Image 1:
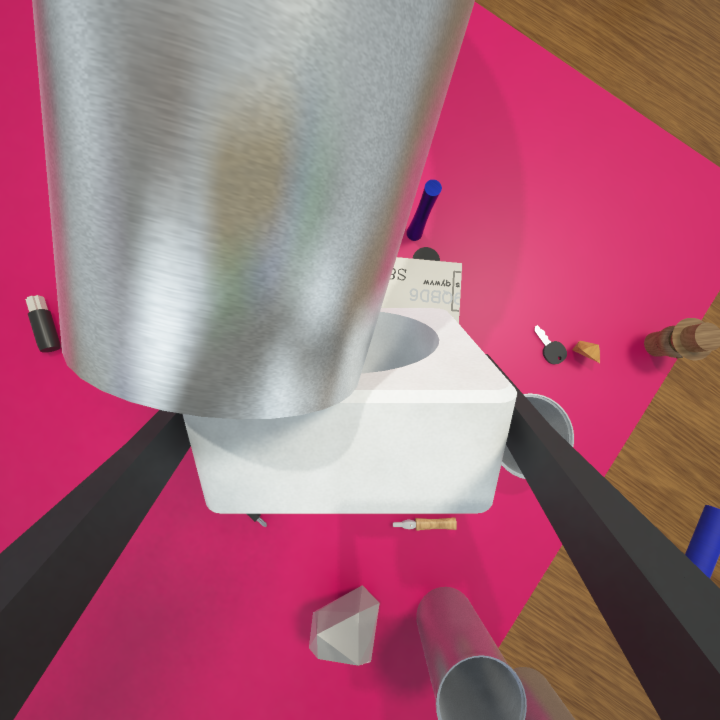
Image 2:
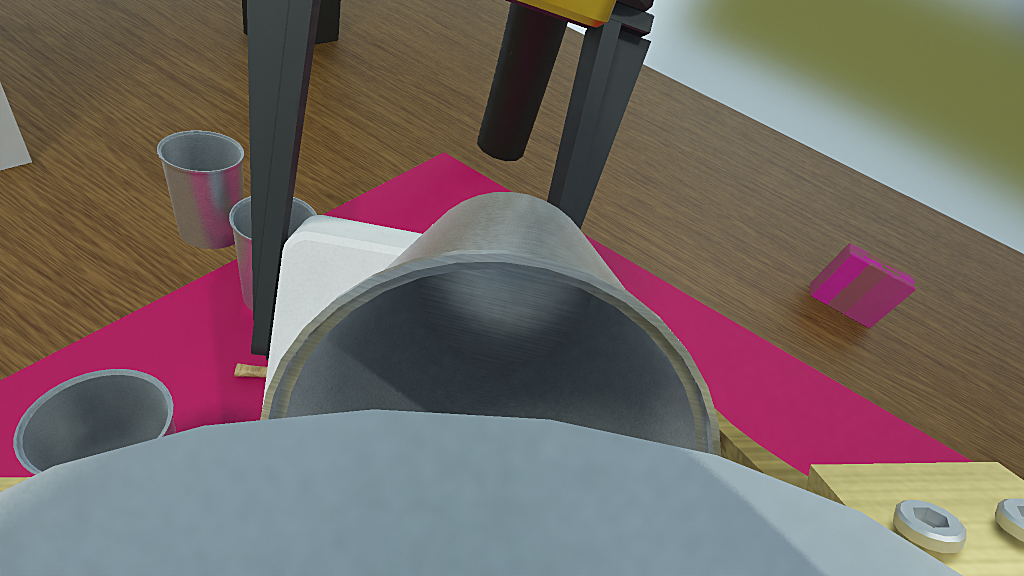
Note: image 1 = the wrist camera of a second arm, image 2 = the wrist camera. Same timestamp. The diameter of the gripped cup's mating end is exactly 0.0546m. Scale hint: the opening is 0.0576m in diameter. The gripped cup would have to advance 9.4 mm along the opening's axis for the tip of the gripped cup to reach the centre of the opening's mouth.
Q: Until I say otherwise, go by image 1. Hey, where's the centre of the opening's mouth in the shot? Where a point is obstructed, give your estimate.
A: [348, 334]
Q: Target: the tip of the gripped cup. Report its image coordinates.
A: [234, 349]
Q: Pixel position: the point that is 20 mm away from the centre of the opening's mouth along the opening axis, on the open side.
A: [347, 271]
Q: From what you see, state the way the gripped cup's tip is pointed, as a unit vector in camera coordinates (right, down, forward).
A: [-0.25, 0.92, 0.32]
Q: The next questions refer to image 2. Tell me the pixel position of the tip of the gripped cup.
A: [505, 283]
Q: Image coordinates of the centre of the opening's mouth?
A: [405, 370]
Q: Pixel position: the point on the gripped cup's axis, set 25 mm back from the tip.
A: [502, 313]
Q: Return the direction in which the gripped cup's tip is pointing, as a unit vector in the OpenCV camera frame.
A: [0.01, -0.31, 0.95]
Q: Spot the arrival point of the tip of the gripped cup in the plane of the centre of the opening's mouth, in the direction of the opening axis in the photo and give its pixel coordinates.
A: [498, 275]
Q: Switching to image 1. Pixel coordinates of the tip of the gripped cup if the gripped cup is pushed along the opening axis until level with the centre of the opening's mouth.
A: [241, 388]
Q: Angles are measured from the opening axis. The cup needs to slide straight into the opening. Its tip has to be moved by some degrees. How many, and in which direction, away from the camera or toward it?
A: 2.4 degrees, away from the camera.
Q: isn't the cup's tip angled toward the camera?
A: yes
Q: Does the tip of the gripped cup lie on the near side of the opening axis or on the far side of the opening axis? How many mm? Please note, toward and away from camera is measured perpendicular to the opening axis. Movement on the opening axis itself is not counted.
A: near side, 31 mm
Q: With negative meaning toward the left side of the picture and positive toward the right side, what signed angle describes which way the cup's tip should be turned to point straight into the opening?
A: +14.9°
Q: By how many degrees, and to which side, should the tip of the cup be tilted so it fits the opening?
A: 14.9° to the right
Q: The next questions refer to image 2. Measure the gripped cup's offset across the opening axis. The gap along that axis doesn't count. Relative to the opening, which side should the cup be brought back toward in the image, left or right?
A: Left
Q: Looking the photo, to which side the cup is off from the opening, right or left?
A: Right
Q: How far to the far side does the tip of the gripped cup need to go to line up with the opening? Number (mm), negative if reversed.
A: +19
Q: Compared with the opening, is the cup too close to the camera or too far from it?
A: Too close
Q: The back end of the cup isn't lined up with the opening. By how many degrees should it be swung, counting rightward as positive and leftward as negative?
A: +14.7°
